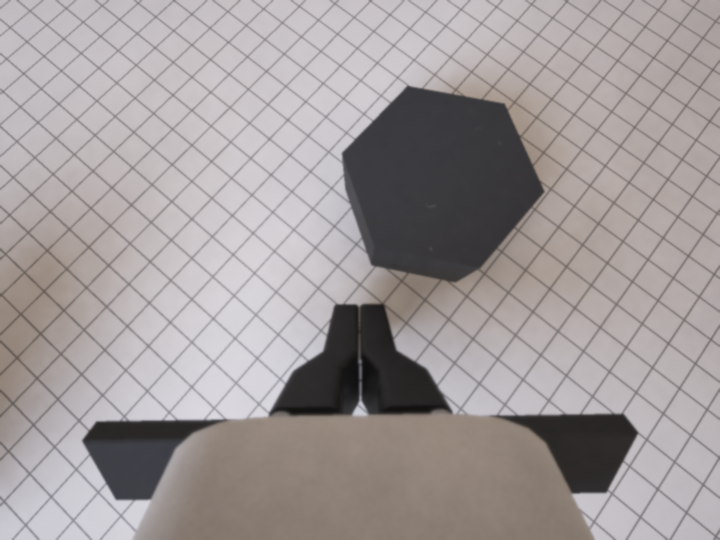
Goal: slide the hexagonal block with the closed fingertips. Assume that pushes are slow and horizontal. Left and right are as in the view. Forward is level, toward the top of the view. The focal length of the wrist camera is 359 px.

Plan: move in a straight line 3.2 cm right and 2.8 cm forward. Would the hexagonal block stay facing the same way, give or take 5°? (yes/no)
no
